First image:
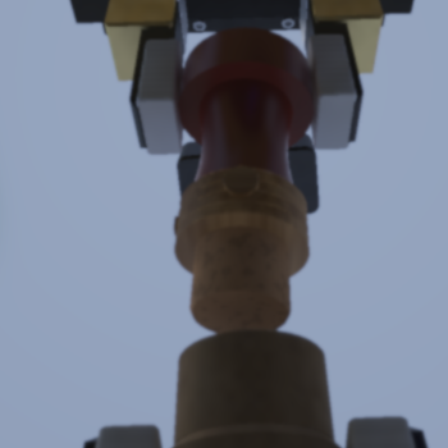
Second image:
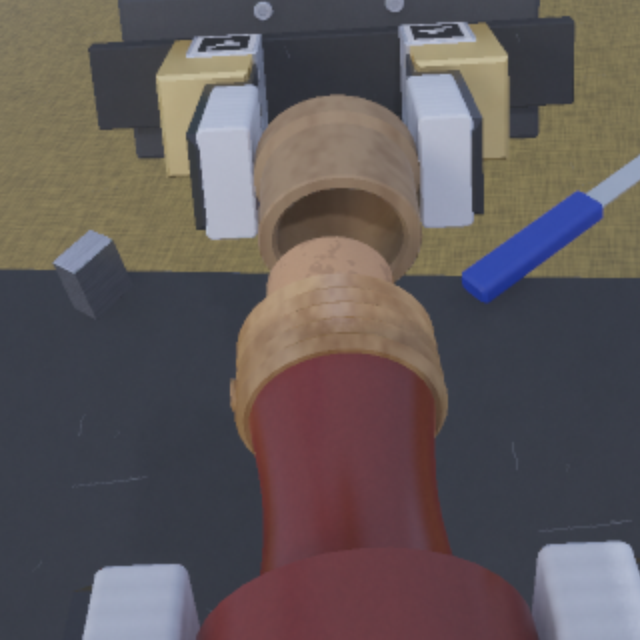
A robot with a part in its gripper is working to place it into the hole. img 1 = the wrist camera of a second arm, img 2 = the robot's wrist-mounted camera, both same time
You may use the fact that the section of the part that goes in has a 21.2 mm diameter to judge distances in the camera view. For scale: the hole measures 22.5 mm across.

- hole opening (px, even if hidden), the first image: (251, 359)
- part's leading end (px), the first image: (240, 314)
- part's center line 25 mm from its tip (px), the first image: (242, 213)
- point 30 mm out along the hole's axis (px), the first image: (247, 227)
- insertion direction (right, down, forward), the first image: [0.02, 0.68, -0.73]
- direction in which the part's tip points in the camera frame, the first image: [-0.02, 0.66, -0.75]
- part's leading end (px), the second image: (329, 283)
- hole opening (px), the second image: (340, 241)
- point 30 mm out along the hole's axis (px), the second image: (347, 381)
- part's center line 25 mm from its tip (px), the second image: (341, 405)
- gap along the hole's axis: 8 mm
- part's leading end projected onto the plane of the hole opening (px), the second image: (328, 248)
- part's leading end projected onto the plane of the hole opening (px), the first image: (240, 357)
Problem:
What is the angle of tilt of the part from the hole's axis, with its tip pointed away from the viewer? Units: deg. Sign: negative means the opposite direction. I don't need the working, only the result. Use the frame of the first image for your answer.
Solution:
-2
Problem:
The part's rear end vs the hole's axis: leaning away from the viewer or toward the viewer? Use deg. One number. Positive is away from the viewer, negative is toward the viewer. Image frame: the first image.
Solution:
+2
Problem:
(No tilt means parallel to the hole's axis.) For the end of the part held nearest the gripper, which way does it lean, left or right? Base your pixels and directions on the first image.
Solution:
right
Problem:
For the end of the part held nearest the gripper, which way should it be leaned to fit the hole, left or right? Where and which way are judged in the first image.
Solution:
left
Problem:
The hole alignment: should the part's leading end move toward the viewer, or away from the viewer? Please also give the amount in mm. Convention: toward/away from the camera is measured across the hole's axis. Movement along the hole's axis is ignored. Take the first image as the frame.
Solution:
1 mm away
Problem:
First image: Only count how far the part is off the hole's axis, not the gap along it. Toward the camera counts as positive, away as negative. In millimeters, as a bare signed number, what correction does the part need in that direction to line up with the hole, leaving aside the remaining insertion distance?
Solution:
-1
